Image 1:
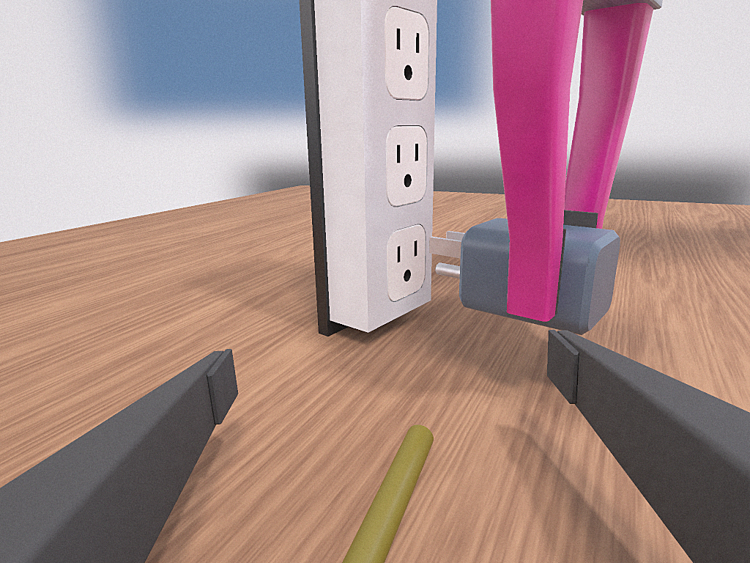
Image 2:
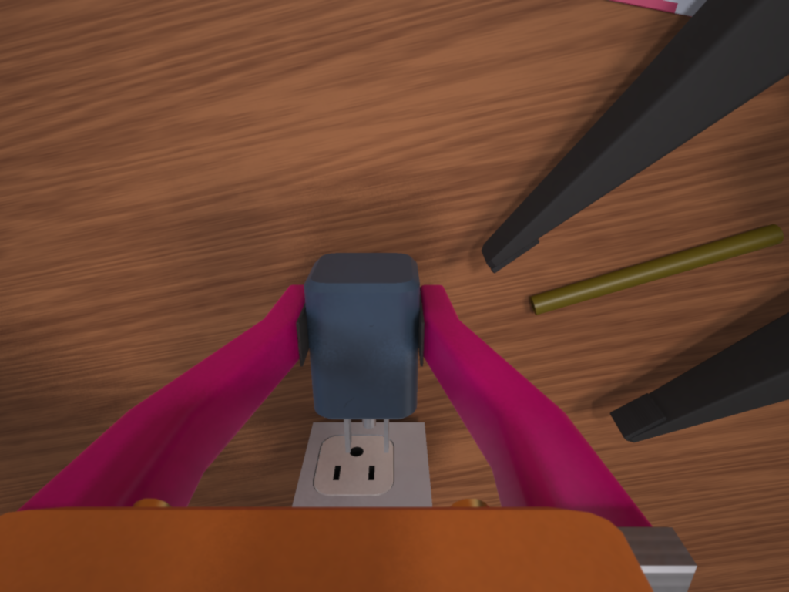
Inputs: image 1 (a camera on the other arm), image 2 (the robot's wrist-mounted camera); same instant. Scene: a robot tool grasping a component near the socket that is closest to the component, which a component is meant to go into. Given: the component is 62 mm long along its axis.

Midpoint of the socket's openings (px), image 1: [407, 262]
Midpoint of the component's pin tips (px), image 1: [438, 254]
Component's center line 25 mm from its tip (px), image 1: [496, 264]
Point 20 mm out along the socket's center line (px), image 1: [447, 270]
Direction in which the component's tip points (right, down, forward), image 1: [-0.77, -0.18, 0.61]
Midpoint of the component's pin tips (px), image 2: [368, 436]
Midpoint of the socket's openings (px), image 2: [355, 462]
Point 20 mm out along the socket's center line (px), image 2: [353, 419]
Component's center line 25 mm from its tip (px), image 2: [366, 375]
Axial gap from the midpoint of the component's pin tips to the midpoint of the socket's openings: 19.1 mm
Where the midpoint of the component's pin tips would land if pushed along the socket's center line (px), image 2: [369, 478]
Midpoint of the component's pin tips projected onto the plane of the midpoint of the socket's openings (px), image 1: [399, 247]

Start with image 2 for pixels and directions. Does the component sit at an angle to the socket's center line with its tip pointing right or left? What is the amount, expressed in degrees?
0 degrees

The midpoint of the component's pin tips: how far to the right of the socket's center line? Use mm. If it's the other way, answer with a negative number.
5.1

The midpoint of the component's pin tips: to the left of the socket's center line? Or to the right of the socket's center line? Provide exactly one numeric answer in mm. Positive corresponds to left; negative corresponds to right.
-5.1

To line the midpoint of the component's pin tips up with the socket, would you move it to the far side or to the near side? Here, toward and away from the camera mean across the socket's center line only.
Far side

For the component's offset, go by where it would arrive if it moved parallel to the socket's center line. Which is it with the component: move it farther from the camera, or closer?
Move it farther from the camera, 8.4 mm.
